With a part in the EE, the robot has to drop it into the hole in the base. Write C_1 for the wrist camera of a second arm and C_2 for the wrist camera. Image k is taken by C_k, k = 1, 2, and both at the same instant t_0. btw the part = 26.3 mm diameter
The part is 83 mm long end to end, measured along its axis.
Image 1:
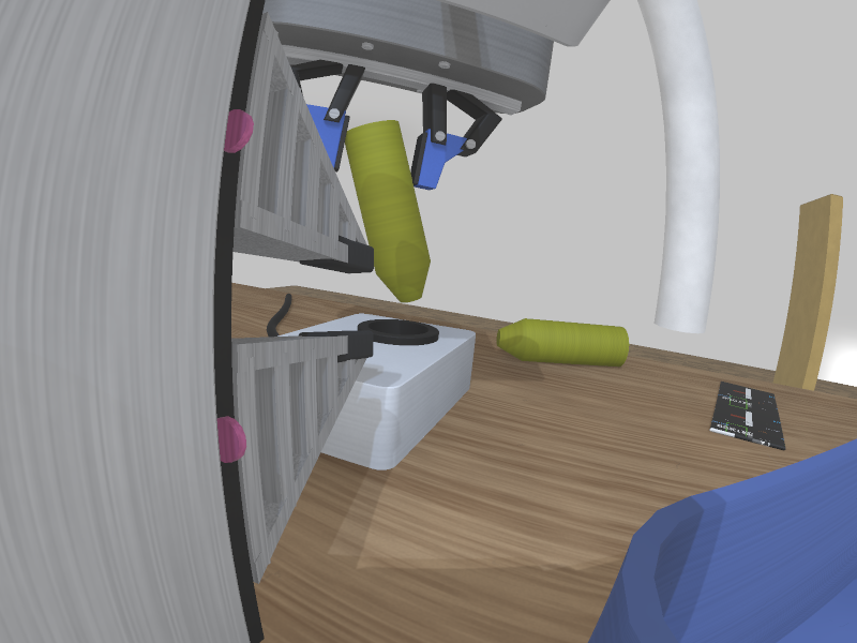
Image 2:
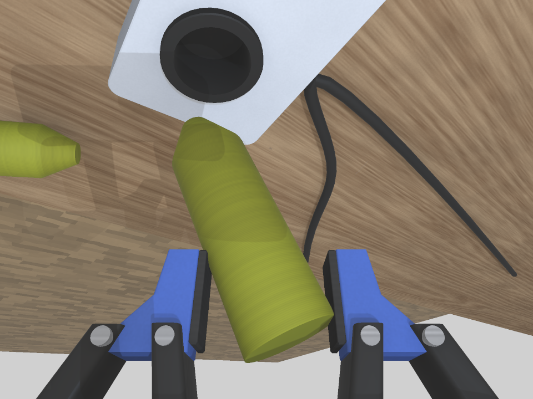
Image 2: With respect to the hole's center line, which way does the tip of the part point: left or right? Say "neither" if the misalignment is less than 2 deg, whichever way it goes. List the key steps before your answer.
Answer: Tip at [195, 127]
50 mm back along its center line: [244, 236]
If it were straight, that would be at [193, 247]
The difference has a component of 51.0 px right
At about 3.33 px/mm, that's 51.0 / 3.33 = 15.3 mm
Its rear end leans asin(15.3 / 50) = 18° that way, so its tip points left
So: left
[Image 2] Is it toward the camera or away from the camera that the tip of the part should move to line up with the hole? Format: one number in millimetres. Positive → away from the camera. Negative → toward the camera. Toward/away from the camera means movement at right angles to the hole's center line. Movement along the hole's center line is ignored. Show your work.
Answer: Image 2: tip at [195, 127], hole at [212, 64]
Image 1: tip at [410, 299], hole at [398, 327]
Let g be the gap along the axis, d the offset away from image 2's camera, and s the offset to the right in image 2
s ≈ -6.2 mm
In image 2 it looks 22.7 mm out along the axis: 0.58 g + 0.81 d + 0.03 s = 22.7
In image 1 it looks 13.6 mm out along the axis: 0.98 g + 0.21 d - 0.01 s = 13.6
Solving: g = 9.2 mm, d = 21.7 mm
So: -21.7
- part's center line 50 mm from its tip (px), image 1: [386, 195]
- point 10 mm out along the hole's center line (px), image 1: [400, 304]
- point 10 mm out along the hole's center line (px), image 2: [213, 82]
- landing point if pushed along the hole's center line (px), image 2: [195, 111]
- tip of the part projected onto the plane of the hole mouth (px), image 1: [409, 318]
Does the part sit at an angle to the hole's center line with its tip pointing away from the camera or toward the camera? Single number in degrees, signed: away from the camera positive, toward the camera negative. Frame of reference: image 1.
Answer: +3
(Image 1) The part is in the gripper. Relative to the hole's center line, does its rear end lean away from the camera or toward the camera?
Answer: toward
